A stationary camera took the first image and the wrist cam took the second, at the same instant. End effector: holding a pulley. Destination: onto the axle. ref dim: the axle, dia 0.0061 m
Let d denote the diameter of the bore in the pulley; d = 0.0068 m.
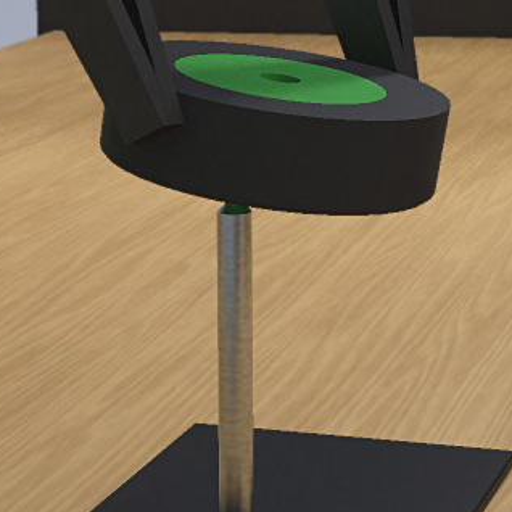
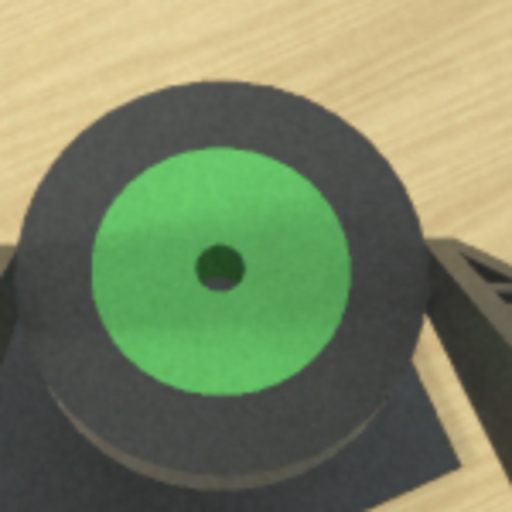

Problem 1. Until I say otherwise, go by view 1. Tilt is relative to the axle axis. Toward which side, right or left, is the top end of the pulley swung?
right

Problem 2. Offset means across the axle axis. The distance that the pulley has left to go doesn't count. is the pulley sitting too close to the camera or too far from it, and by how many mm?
too close to the camera, 9.8 mm

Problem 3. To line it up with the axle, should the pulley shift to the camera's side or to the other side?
the other side

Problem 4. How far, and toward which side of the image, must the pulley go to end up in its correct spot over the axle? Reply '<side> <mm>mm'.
left 5.4mm

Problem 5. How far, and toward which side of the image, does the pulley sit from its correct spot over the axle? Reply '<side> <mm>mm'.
right 5.4mm

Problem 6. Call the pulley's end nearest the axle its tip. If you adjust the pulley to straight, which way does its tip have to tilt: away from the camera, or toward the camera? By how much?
Toward the camera, 3 degrees

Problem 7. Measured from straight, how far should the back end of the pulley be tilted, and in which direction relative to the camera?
3°, away from the camera

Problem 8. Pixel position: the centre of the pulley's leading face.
(266, 169)

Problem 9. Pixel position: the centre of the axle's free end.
(234, 203)

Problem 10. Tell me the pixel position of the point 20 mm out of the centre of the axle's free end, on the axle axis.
(233, 87)

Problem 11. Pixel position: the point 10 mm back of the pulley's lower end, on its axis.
(275, 110)

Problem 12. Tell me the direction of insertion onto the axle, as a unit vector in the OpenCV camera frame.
[0.02, 0.96, 0.27]

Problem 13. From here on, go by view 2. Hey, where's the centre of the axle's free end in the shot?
(190, 375)

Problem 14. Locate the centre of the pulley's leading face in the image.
(218, 299)

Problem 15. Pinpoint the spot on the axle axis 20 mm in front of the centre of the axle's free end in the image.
(198, 365)

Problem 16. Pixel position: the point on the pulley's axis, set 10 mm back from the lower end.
(219, 279)

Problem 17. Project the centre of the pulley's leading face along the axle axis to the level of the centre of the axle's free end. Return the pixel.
(214, 306)

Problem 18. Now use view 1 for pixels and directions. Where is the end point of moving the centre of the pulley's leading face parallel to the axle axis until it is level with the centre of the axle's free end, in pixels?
(266, 214)
